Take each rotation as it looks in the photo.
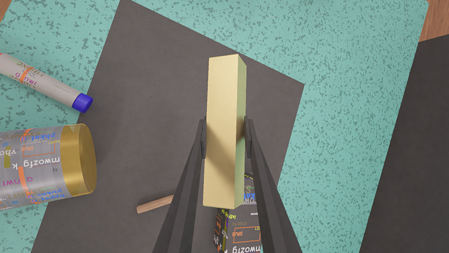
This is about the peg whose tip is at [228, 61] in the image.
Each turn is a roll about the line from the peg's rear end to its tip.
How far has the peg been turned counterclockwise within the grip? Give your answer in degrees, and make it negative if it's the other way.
20
